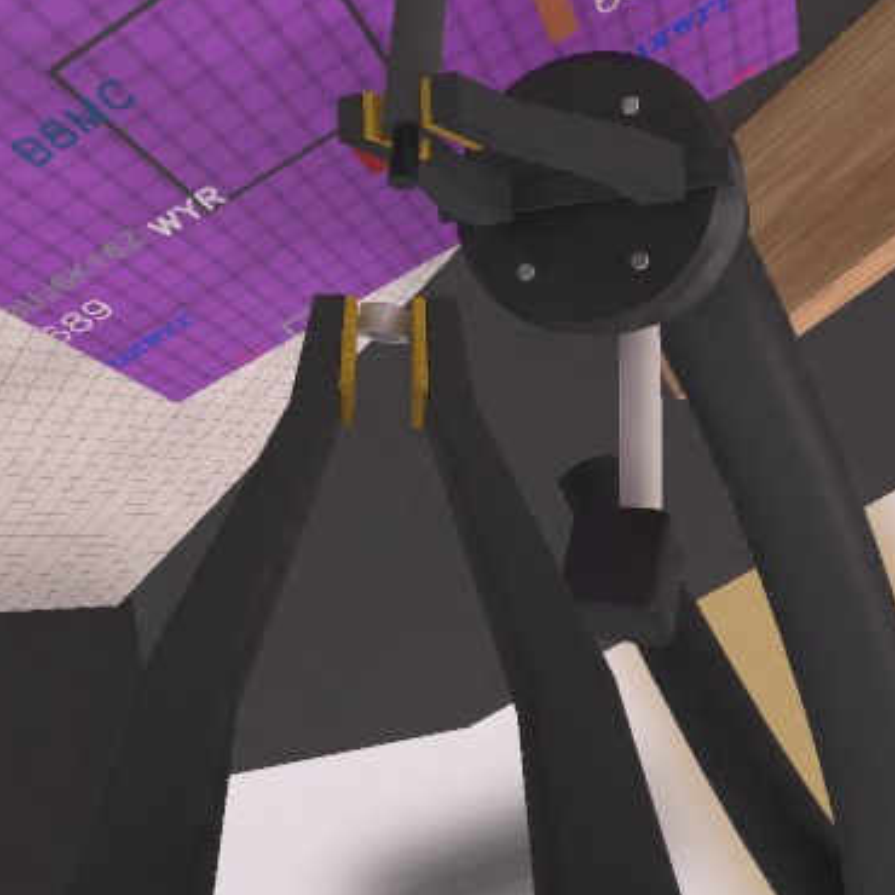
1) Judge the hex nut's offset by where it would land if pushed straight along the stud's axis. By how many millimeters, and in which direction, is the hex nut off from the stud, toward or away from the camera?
2 mm away from the camera
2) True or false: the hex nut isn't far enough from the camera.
False
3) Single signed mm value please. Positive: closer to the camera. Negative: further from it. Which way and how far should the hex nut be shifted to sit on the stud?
2
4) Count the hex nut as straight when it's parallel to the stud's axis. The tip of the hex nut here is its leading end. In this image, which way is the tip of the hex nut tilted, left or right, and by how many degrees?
Right, 5.5 degrees
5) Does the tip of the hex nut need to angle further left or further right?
Further left
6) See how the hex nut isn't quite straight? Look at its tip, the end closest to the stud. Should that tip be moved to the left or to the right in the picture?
Left
